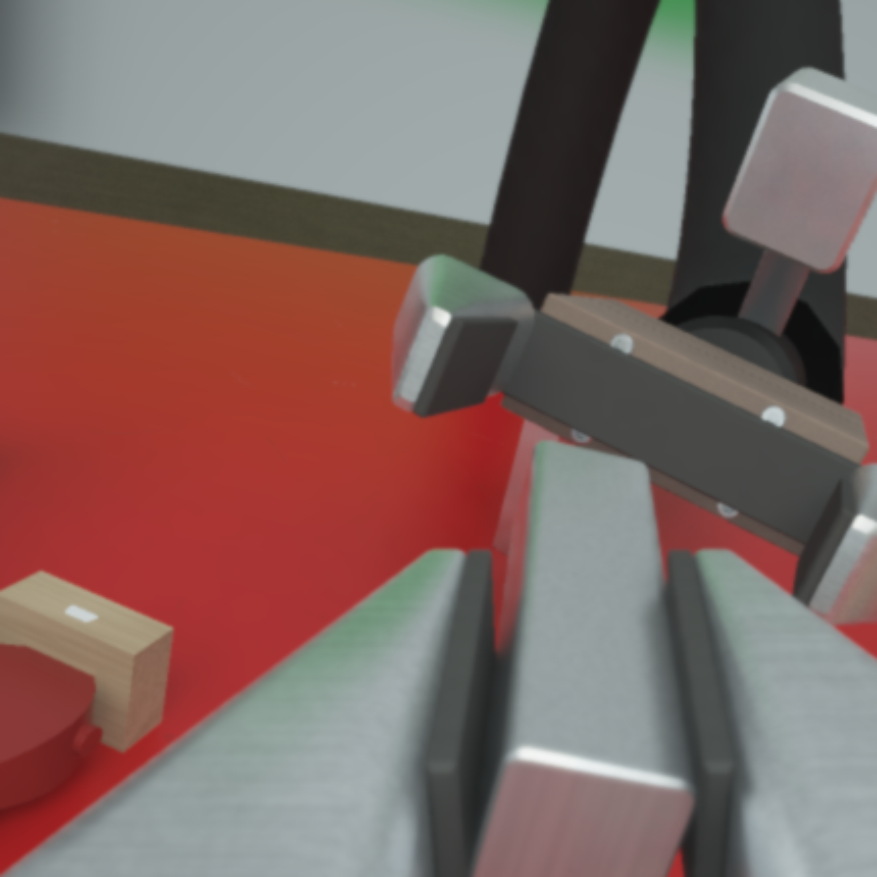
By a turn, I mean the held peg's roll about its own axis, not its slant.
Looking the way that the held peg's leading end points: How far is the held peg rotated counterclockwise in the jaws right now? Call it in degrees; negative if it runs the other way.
-15

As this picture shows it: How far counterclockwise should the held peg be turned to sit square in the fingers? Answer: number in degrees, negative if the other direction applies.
15

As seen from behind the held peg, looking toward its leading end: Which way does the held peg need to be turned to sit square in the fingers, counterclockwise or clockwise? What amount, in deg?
15 degrees counterclockwise

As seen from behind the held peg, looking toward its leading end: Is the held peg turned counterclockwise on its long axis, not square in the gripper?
no

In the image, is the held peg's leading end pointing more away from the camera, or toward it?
away
